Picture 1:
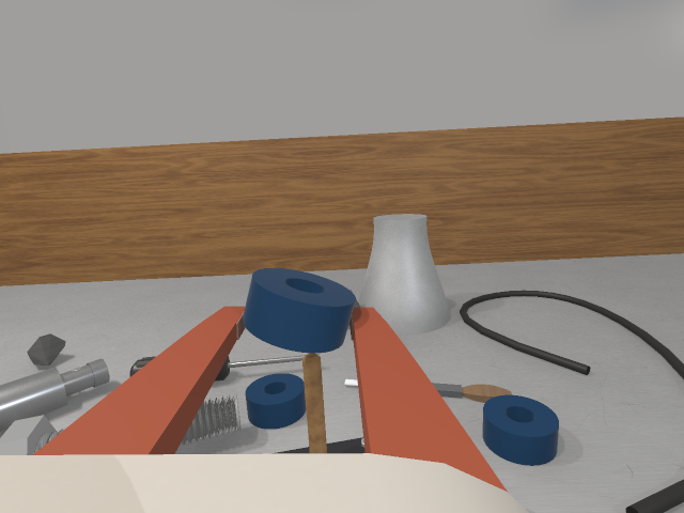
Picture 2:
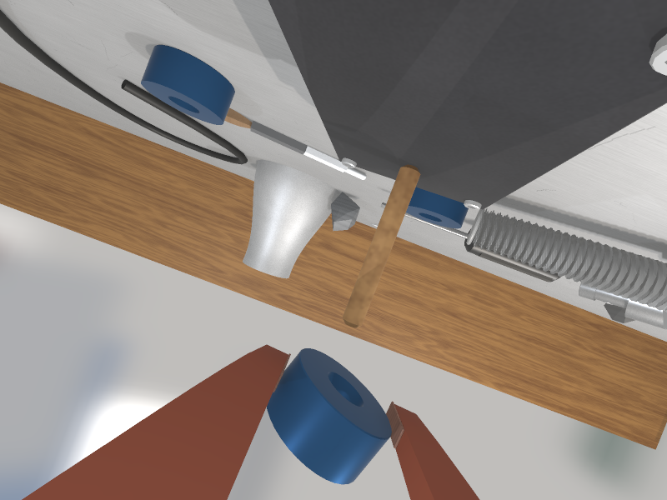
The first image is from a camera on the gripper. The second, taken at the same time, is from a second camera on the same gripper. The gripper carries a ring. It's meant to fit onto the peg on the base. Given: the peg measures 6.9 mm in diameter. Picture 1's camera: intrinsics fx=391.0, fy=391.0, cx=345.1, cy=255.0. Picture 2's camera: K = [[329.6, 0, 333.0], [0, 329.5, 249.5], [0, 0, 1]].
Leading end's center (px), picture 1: (294, 328)
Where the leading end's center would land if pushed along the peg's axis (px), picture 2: (364, 339)
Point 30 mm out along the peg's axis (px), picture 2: (317, 410)
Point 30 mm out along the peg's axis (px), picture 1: (305, 277)
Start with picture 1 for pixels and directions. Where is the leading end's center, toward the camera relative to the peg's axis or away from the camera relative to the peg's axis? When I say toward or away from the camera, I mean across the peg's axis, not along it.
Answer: Toward
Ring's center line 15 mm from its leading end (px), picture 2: (313, 427)
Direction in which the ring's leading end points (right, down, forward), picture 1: [-0.26, 0.95, 0.18]
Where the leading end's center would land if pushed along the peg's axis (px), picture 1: (297, 370)
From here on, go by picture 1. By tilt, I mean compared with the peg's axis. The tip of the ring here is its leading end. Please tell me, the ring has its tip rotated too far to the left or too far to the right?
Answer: Too far to the left.
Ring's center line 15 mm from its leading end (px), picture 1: (304, 286)
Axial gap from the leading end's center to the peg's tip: 15.6 mm
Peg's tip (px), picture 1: (311, 355)
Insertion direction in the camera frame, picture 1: [0.05, 0.98, 0.21]
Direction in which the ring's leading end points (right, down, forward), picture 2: [0.63, -0.78, -0.02]
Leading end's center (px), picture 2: (345, 388)
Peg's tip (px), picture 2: (350, 325)
